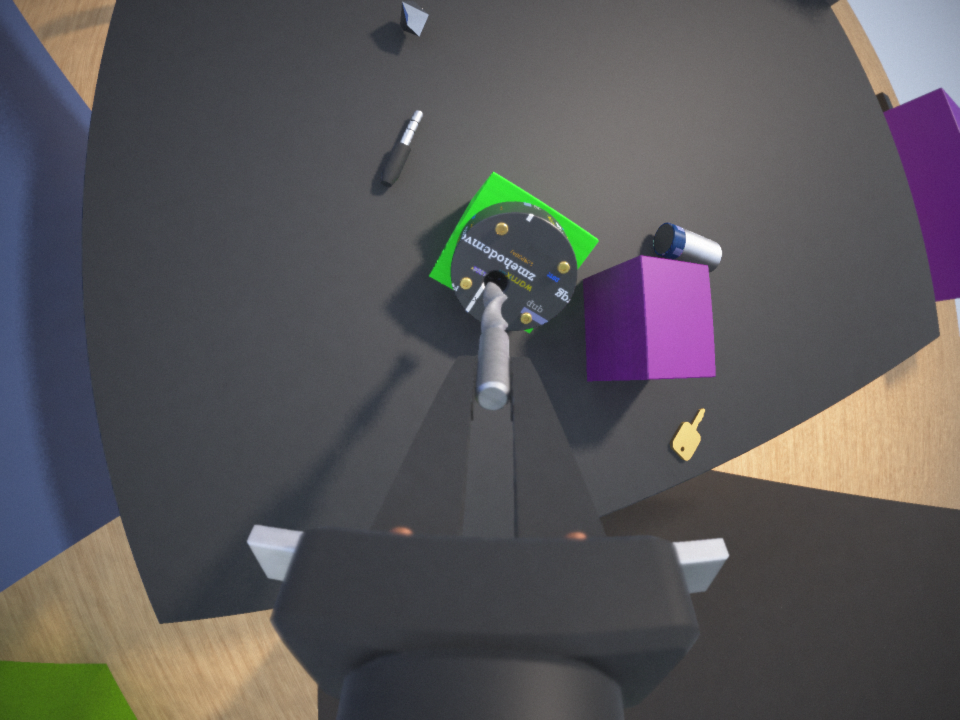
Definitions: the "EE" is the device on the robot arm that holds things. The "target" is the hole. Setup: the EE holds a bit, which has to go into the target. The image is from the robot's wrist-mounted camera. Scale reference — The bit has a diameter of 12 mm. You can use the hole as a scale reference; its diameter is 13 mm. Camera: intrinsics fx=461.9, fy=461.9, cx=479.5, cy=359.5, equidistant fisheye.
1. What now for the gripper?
It's lined up and straight, so slide it straight in.
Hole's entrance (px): [495, 283]
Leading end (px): [495, 291]
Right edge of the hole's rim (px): [507, 283]
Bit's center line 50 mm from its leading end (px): [494, 337]
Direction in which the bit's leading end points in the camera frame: [0.04, -0.52, 0.85]
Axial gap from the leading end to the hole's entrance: 11 mm
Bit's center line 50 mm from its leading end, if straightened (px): [494, 337]
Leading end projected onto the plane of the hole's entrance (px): [495, 283]
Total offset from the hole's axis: 0 mm
